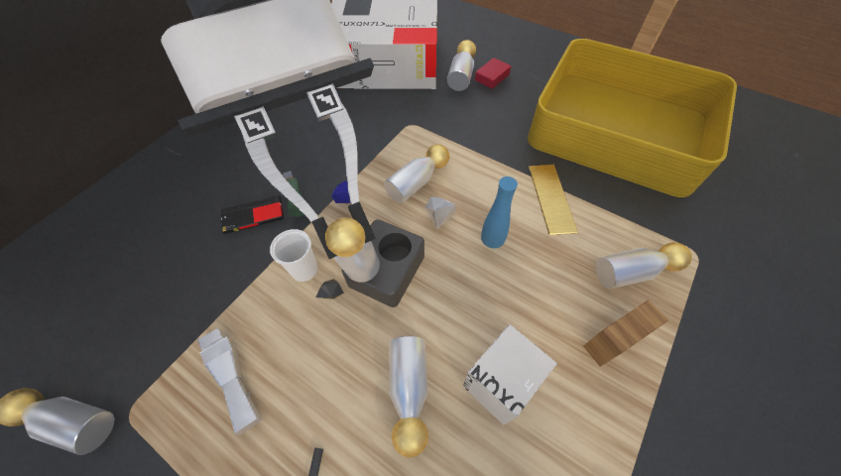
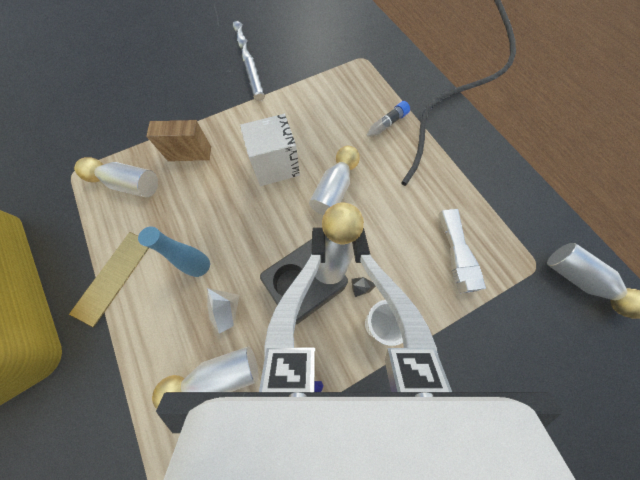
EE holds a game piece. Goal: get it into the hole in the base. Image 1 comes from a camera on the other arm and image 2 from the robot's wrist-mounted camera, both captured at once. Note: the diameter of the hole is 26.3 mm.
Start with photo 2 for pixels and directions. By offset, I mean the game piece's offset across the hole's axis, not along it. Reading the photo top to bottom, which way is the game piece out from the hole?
Toward the top

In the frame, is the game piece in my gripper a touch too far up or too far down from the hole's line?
up

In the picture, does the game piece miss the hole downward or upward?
It misses upward in the picture.

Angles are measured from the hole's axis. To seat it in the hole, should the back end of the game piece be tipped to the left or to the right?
left

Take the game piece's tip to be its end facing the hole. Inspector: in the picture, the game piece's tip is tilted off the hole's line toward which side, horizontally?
Left

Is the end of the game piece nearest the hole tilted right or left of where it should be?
left

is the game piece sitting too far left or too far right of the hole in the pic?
too far right

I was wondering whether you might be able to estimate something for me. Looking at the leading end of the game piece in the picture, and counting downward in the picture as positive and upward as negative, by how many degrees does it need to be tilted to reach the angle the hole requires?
-10°

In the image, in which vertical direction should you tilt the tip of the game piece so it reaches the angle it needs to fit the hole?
Up

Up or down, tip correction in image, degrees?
Up 10°
